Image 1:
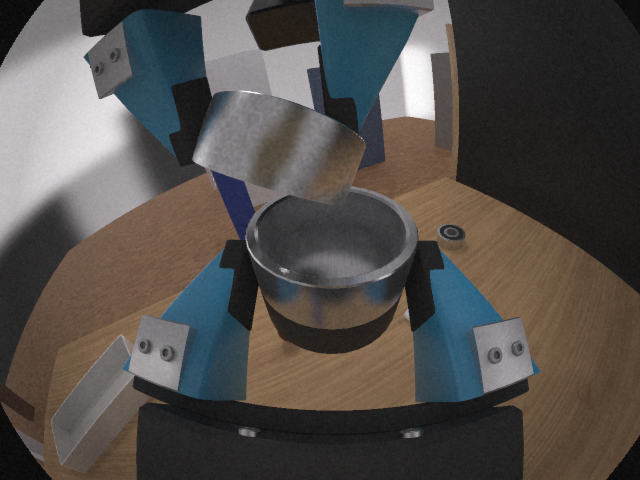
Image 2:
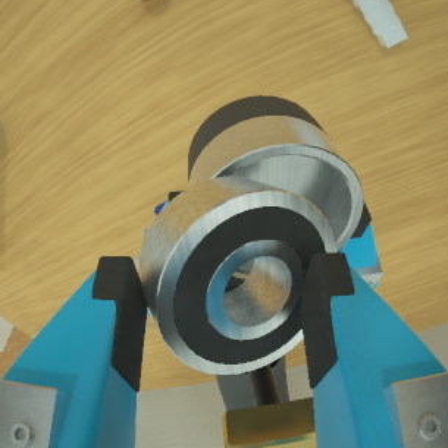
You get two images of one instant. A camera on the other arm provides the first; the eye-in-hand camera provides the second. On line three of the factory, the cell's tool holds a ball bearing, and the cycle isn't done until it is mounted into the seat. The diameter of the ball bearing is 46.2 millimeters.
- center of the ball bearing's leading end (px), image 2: (225, 263)
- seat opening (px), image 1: (332, 220)
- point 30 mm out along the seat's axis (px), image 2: (307, 305)
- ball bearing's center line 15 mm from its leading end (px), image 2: (252, 287)
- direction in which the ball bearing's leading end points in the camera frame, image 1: [-0.34, 0.91, 0.24]
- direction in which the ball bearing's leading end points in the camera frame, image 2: [-0.42, -0.32, 0.85]

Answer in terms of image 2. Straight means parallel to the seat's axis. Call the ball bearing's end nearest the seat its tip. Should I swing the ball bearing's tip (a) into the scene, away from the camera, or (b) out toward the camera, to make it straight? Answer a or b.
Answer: b

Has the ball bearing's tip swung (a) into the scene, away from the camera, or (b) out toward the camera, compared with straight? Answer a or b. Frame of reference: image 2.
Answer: a
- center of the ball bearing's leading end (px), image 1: (269, 178)

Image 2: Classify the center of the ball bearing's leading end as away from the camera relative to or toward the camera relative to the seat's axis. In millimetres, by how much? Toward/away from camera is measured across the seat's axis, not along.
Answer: toward, 4 mm

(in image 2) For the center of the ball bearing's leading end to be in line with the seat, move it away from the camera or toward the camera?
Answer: away
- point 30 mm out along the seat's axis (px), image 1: (332, 122)

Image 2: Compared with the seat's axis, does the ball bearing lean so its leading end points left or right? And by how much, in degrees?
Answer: left, 24°

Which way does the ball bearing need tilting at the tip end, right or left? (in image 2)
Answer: Right
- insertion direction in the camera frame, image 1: [0.00, 0.80, 0.60]
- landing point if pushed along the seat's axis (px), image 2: (220, 227)

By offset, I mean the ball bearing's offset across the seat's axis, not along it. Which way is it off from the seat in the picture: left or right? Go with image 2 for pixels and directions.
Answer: Left

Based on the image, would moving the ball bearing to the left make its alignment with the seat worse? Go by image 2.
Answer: Yes
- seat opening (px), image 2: (280, 224)
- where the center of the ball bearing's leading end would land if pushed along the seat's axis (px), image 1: (275, 218)

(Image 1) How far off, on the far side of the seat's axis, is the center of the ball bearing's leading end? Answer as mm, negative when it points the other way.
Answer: +4

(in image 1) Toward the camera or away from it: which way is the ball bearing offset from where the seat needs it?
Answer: Away

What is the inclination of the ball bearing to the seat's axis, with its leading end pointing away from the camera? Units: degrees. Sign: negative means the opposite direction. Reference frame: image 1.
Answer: -19
